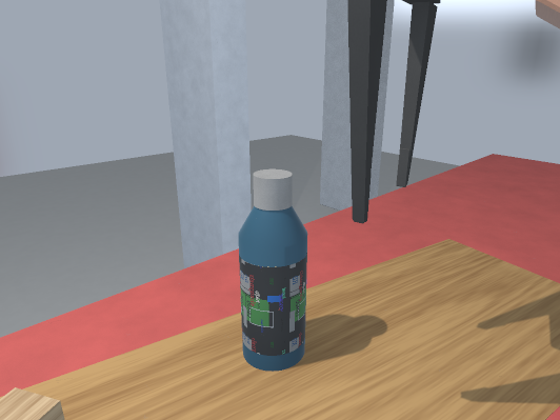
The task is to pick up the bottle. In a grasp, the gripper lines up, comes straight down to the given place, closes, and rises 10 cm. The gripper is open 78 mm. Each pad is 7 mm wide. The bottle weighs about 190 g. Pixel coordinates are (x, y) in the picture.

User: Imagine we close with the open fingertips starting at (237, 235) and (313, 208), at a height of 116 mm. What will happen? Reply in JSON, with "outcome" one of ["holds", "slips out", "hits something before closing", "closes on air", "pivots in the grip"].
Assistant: {"outcome": "holds"}
